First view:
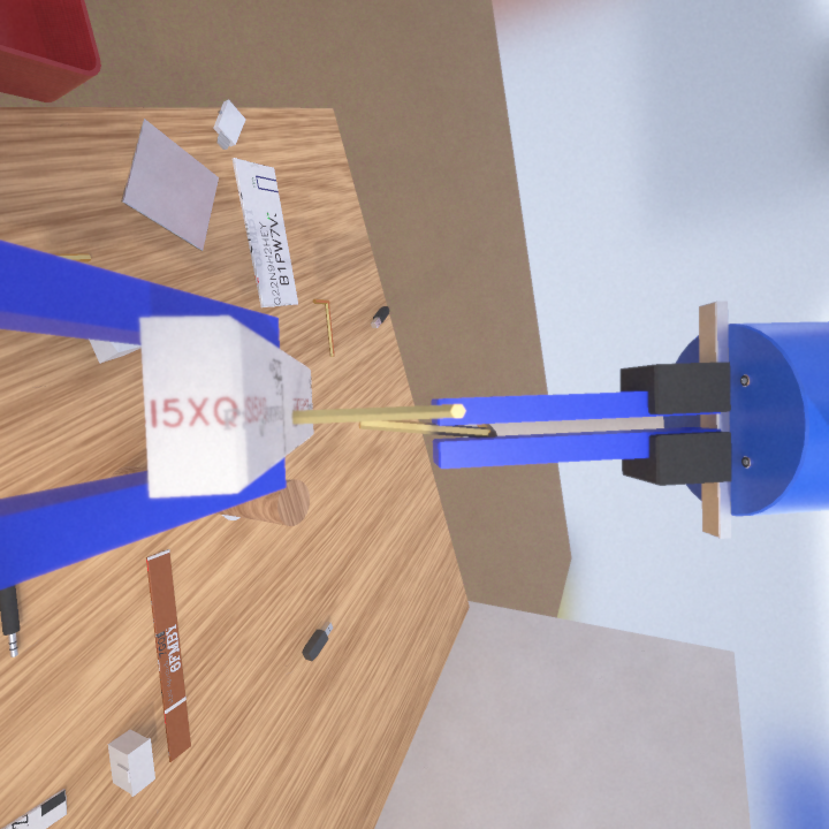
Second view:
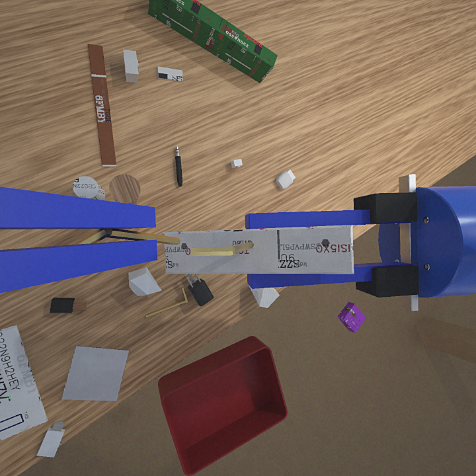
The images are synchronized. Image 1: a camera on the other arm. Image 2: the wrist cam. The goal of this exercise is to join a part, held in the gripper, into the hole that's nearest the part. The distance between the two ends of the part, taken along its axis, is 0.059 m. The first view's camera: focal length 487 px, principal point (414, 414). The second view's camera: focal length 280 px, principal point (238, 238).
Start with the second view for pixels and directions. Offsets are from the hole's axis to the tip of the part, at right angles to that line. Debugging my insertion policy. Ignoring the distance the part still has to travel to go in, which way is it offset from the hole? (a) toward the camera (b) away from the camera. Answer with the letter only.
a
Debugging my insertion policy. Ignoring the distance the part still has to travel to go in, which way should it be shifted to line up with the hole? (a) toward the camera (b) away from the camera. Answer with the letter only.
b
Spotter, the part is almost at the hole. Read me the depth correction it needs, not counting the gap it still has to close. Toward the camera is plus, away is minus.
-5.6 mm
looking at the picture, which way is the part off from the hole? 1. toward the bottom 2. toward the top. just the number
2
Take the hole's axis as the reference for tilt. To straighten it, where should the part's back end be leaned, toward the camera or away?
It should be leaned toward the camera.
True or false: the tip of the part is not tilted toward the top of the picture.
True
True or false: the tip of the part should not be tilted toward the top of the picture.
False
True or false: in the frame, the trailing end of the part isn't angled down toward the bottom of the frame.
True
